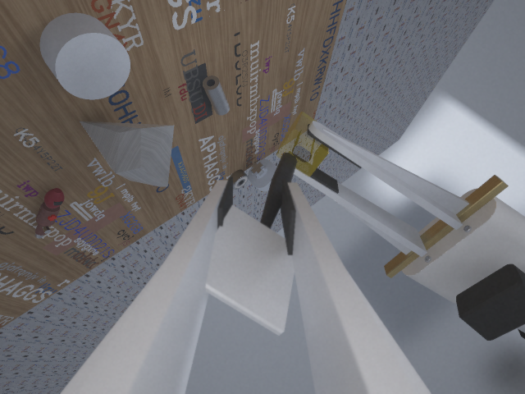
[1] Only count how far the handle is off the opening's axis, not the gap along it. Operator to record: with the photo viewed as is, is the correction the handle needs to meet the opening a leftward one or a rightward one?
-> Rightward
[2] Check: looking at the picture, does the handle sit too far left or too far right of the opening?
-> Too far left
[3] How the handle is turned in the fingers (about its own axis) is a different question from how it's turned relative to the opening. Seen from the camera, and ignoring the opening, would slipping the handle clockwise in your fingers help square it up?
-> No
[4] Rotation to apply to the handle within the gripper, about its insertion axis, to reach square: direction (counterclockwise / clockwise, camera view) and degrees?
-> counterclockwise, 29°
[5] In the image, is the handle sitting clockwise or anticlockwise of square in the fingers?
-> clockwise
